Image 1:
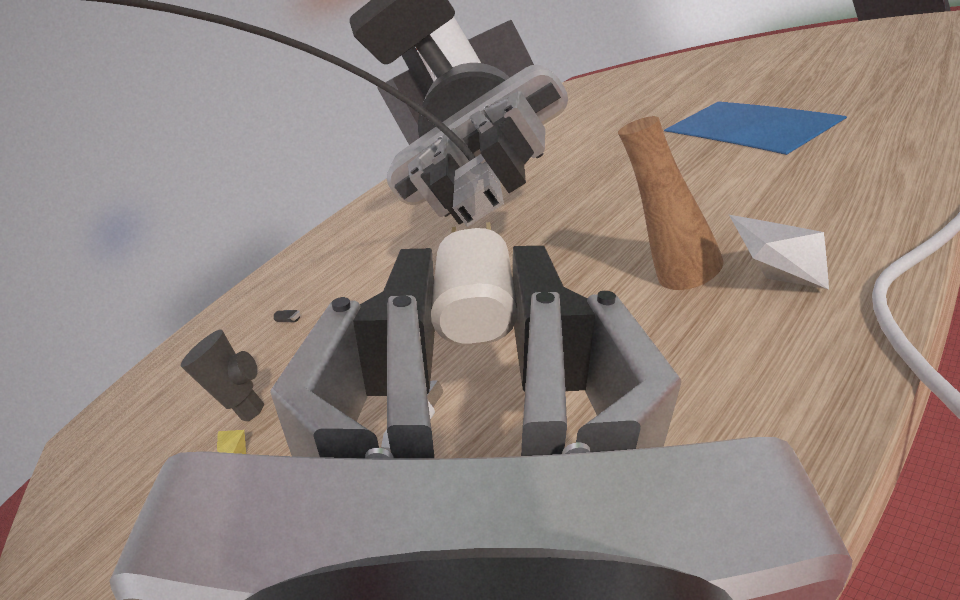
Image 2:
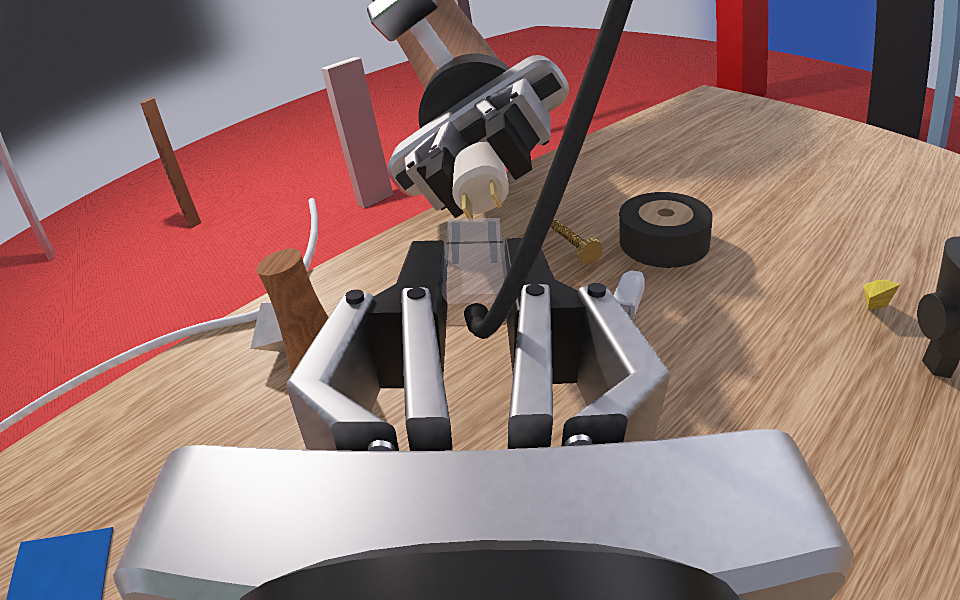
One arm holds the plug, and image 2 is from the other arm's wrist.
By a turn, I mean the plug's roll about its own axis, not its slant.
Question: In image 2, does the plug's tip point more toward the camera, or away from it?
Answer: Toward
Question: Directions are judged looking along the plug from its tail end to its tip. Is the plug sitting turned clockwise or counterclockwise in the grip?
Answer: Counterclockwise
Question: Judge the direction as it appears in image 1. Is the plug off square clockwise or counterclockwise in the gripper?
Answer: Counterclockwise
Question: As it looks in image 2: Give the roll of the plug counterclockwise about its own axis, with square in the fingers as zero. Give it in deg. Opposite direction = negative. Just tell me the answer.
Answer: -7
